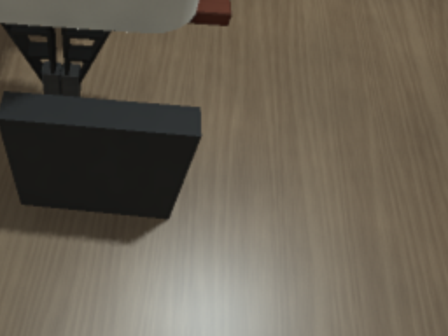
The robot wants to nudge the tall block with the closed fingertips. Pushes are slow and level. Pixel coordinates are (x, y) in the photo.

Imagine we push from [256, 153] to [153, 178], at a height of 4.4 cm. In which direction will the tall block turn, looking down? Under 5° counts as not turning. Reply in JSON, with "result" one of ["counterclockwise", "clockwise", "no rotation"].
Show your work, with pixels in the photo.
In the photo, it goes mostly left.
The center of mass is at [96, 163]. Projected to the push's height, it's at [97, 151].
The push's line passes below the center of mass.
Pushing left, below the center of mass, turns it clockwise.
Answer: {"result": "clockwise"}
